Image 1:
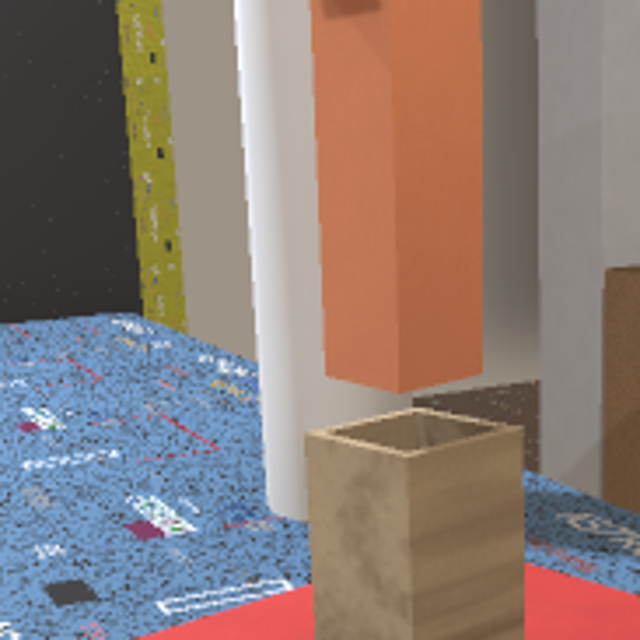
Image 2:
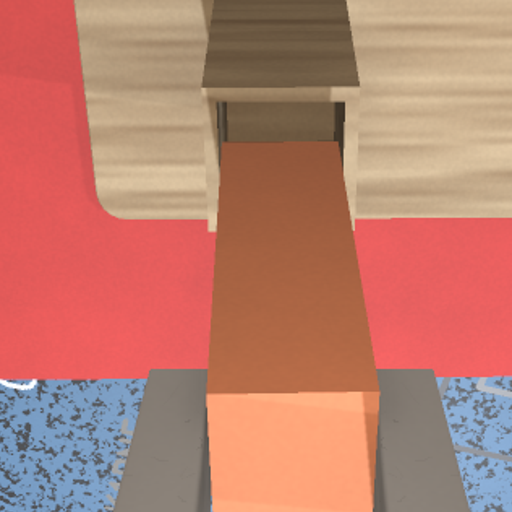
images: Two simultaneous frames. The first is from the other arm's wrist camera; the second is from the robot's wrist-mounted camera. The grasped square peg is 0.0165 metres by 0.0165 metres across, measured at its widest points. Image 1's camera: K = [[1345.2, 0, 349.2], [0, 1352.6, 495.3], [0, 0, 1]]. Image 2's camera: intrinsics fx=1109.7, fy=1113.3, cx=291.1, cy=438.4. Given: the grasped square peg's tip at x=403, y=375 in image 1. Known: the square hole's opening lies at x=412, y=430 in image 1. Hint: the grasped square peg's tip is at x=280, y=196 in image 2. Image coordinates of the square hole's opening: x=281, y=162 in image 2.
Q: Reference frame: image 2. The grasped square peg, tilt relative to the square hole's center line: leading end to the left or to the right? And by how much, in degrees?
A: 1° left
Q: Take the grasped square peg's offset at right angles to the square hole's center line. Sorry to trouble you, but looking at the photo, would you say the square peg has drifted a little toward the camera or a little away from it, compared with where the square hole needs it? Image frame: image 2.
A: away
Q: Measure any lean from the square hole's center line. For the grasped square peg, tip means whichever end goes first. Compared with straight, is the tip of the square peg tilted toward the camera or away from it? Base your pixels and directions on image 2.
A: The tip is tilted 2° away from the camera.
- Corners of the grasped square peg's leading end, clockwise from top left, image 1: x=325, y=376, x=407, y=358, x=483, y=374, x=399, y=393
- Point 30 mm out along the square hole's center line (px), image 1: x=405, y=223
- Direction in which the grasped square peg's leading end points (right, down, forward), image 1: [0.03, 0.95, 0.31]
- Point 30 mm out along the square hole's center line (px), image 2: x=282, y=259
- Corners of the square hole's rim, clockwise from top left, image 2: x=216, y=101, x=345, y=101, x=341, y=218, x=221, y=219
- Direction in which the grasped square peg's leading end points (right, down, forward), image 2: [-0.03, -0.59, 0.81]
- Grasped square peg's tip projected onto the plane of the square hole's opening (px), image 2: x=280, y=172
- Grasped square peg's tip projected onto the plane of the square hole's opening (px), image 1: x=405, y=428
